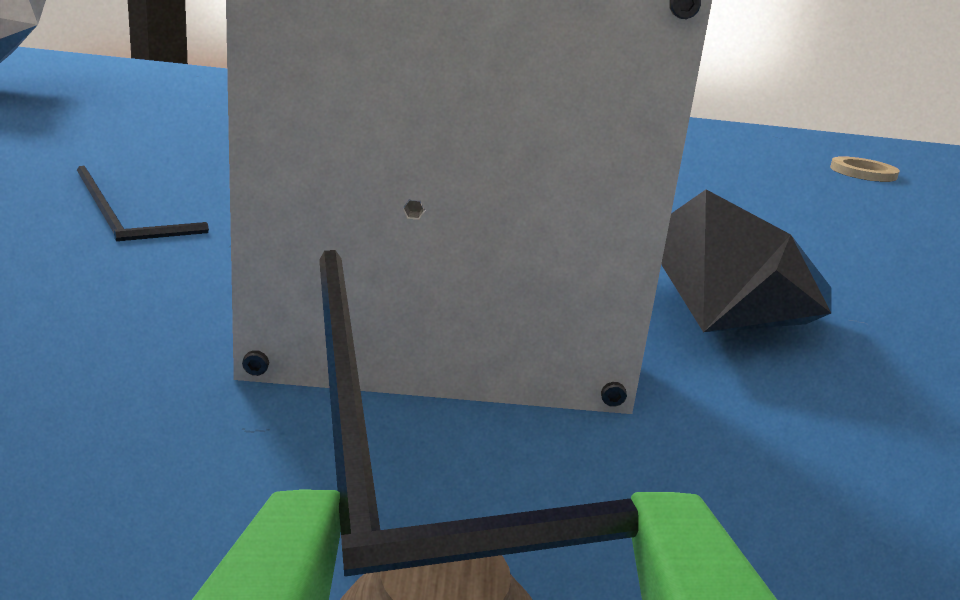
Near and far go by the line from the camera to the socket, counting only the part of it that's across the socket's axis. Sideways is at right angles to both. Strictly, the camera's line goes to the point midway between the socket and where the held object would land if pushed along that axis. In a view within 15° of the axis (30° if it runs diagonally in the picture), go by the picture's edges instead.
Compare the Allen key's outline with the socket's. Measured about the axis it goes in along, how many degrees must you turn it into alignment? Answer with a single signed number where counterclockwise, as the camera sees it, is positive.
-5 degrees
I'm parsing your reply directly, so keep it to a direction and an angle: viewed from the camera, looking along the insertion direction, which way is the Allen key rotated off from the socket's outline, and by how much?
counterclockwise 5°
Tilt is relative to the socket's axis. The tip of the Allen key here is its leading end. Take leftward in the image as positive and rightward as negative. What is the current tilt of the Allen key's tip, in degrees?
11°
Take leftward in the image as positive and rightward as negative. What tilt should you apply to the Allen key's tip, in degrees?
-11°
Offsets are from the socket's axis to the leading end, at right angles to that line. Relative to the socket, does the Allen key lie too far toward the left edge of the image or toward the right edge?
It lies too far toward the left edge.
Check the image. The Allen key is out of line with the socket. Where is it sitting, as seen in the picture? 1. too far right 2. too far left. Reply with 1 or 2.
2
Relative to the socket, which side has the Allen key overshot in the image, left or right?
Left
